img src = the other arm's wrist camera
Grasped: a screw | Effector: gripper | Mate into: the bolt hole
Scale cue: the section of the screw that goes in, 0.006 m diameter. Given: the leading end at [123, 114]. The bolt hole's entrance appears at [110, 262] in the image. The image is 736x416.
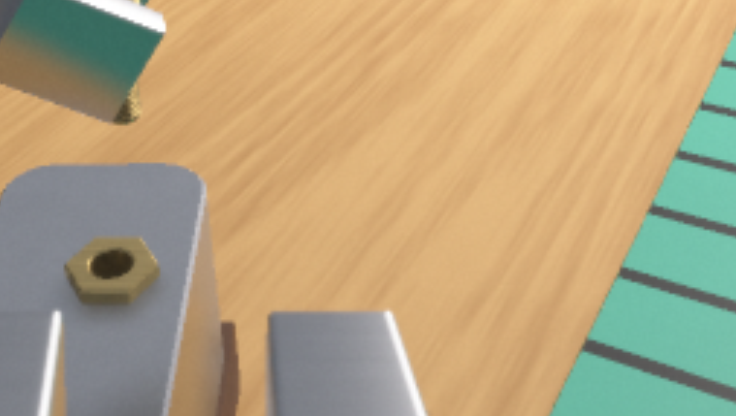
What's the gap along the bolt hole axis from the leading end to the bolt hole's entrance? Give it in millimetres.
27.4 mm

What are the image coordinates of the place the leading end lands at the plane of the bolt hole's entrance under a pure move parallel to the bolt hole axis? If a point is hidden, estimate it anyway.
[140, 254]

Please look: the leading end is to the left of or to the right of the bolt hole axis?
right

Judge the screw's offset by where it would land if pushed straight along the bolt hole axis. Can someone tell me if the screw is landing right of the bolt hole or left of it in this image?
It's landing right of it.
